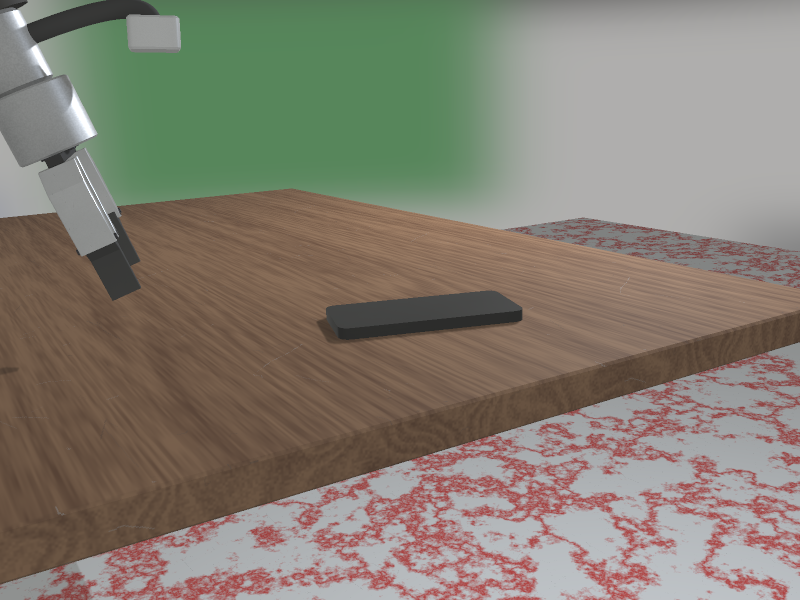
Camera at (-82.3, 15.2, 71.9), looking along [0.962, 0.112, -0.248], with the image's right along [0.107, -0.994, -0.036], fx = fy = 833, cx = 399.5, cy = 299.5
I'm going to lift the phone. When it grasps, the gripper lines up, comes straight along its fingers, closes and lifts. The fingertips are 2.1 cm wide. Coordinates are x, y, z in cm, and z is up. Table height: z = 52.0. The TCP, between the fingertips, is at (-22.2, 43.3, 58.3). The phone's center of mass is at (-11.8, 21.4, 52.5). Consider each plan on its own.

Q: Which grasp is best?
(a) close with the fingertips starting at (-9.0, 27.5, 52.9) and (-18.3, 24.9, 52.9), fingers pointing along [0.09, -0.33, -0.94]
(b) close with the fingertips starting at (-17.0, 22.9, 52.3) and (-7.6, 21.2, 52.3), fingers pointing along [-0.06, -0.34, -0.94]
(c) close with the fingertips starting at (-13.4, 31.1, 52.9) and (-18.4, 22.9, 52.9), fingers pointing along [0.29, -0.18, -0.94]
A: (a)

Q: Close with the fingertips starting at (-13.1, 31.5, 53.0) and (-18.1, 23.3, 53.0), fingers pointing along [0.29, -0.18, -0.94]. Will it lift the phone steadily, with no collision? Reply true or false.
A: false

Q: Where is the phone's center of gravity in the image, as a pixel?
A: (422, 313)
